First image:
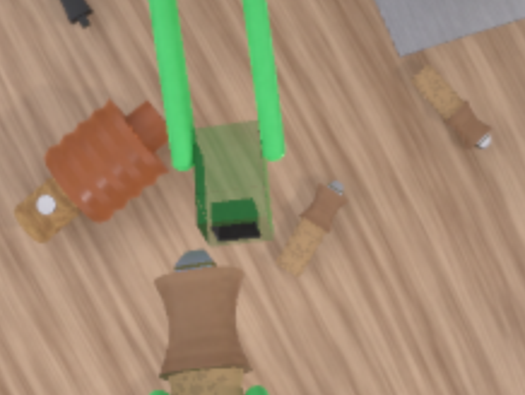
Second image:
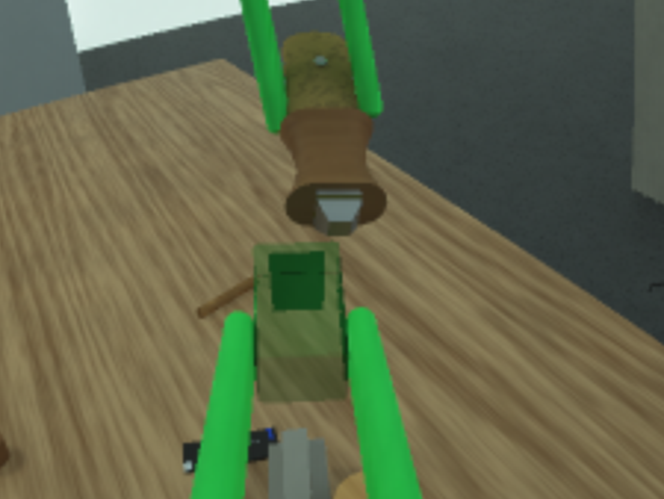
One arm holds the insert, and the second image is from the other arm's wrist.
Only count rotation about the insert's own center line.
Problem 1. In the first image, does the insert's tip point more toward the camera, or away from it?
away
